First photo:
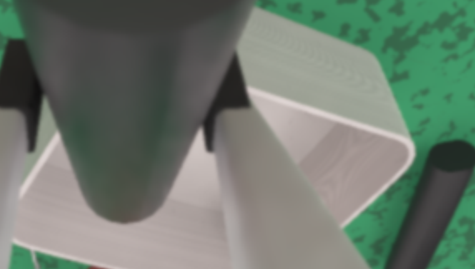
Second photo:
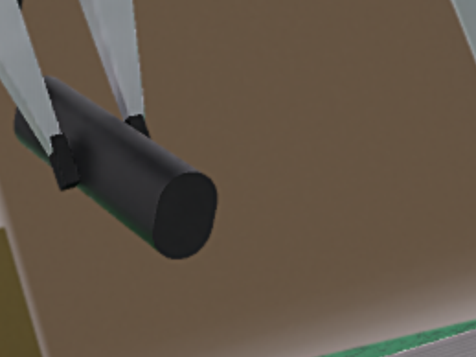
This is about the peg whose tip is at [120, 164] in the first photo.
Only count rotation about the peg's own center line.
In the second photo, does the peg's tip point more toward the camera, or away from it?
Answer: Toward
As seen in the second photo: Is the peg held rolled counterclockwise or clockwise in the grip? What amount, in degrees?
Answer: 17° clockwise
